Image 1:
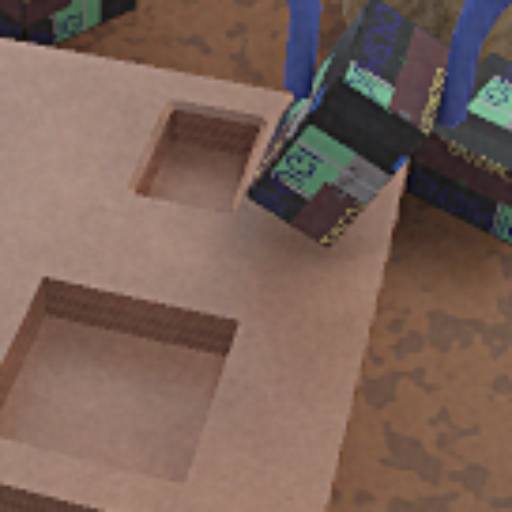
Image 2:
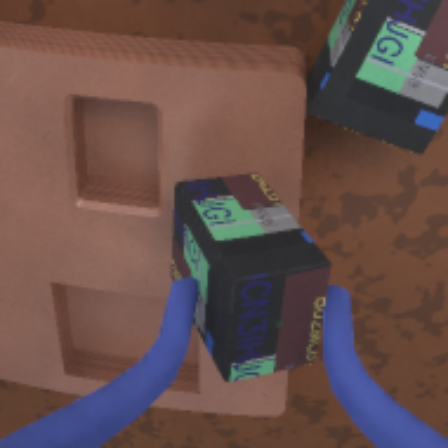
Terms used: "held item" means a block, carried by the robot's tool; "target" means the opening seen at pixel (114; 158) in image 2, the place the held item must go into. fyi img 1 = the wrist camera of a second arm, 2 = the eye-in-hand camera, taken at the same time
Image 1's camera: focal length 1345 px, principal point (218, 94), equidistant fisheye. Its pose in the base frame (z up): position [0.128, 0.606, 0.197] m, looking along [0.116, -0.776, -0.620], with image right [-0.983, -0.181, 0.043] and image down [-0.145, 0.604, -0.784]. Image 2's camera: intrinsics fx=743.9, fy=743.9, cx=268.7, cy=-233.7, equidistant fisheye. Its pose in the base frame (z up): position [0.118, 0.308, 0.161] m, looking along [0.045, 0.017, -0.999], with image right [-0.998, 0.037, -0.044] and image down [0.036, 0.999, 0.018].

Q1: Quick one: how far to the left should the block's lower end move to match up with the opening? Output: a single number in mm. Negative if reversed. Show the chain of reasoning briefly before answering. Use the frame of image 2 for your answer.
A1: Leading end at (214, 227), opening at (114, 158)
Gap along the axis ≈ 8.5 mm
Pushed straight in, it lands at (218, 206)
Its miss has a component of 113.8 px to the right
Scale that way ≈ 4.42 px/mm
Offset = 113.8 / 4.42 = 25.7 mm
=> 25.7

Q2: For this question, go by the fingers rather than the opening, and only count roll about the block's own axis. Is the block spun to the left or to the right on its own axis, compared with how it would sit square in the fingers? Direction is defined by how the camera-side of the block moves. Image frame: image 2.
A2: right

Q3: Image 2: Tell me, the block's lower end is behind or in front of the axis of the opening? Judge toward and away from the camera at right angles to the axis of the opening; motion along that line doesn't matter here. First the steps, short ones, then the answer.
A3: Image 2: leading end at (214, 227), opening at (114, 158)
Image 1: leading end at (304, 179), opening at (199, 153)
Let g be the gap along the axis, d the offset away from image 2's camera, and s the offset to the right in image 2
s ≈ 25.7 mm
In image 2 it looks 5.5 mm out along the axis: 0.56 g + 0.82 d - 0.11 s = 5.5
In image 1 it looks -4.0 mm out along the axis: 0.76 g - 0.57 d - 0.31 s = -4.0
Solving: g = 8.5 mm, d = 4.4 mm
=> behind

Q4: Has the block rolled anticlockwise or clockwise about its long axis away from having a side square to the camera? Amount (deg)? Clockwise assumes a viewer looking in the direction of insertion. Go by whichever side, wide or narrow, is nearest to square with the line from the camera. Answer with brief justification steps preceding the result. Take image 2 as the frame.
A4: Across its leading end, its midline runs from (174, 232) to (252, 221)
Square to the camera, that would run from (178, 245) to (249, 207)
So it's rolled about 27° clockwise
=> clockwise, 27°

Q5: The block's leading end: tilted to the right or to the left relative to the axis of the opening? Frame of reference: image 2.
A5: left

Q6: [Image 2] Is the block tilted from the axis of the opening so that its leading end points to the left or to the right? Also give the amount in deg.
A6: left, 24°
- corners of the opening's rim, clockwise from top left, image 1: (172, 103), (261, 120), (229, 209), (133, 189)
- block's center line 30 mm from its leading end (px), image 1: (386, 79)
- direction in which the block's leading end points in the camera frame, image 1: [-0.45, 0.63, 0.63]
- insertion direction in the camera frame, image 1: [-0.04, 0.78, 0.62]
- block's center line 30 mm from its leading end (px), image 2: (266, 310)
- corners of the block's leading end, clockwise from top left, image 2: (176, 182), (257, 173), (248, 266), (172, 277)
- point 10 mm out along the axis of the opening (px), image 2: (103, 181)
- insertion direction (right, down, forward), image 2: [0.04, -0.02, 1.00]
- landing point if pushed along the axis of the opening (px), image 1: (301, 211)

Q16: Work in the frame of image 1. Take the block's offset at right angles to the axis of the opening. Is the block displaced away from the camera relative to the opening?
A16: No

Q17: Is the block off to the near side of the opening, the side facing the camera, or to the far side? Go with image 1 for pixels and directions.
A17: near
